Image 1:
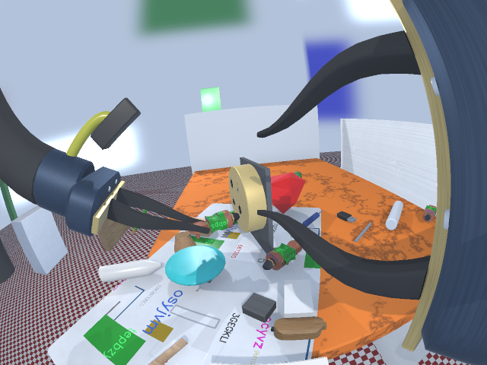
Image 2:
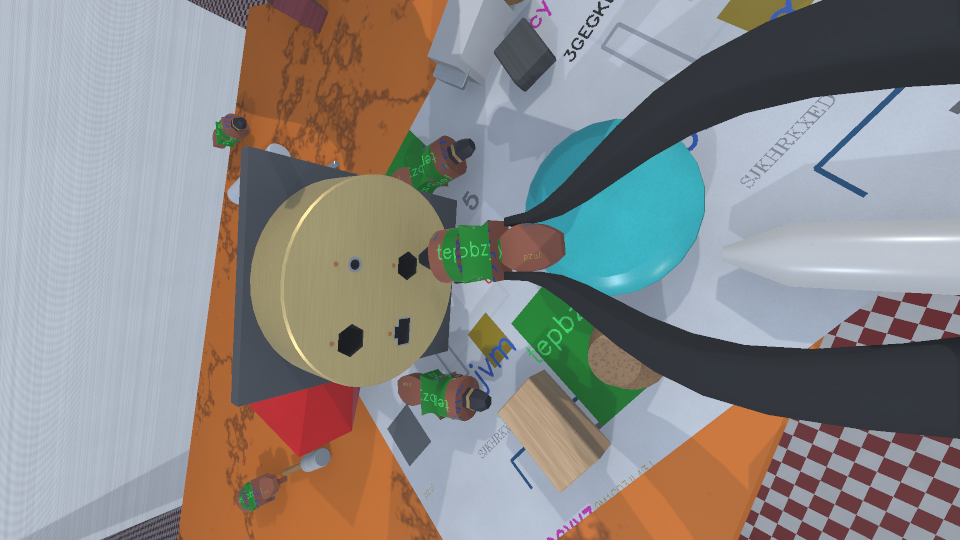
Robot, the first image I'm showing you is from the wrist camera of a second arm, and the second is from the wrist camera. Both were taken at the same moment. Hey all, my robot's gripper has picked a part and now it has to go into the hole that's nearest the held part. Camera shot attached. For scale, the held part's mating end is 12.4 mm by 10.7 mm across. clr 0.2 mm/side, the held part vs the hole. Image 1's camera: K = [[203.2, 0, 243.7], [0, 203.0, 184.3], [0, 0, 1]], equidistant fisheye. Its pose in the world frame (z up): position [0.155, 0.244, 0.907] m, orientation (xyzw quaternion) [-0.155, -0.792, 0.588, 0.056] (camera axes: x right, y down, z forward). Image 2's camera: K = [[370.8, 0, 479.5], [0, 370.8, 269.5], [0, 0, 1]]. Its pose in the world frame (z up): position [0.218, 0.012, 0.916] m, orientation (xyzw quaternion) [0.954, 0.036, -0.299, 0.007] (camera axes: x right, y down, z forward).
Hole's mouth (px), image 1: (240, 209)
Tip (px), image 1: (238, 215)
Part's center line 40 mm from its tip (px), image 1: (209, 224)
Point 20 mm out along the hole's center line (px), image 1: (225, 213)
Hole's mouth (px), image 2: (407, 265)
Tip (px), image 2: (423, 258)
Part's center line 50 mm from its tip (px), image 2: (517, 248)
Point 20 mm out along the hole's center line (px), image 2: (440, 268)
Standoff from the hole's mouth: 3.7 mm
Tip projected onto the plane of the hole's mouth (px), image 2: (417, 258)
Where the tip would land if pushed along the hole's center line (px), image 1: (241, 215)

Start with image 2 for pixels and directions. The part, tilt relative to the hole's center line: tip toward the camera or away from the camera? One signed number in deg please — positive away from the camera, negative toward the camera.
0

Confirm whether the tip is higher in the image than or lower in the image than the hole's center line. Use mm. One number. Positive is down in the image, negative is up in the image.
-3.8

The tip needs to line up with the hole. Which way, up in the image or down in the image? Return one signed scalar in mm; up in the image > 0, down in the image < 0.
-3.8

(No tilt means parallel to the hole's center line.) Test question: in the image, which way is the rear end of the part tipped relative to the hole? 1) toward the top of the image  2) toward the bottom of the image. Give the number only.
1

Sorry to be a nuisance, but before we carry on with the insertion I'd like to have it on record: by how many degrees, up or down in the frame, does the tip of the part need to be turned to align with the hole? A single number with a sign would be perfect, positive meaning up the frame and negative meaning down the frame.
+8°

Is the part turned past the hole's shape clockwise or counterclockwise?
counterclockwise

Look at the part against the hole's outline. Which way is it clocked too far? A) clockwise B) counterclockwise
B

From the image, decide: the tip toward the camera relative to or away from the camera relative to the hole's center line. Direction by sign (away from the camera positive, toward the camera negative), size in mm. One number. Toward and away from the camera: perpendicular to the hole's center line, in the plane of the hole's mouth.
5.9
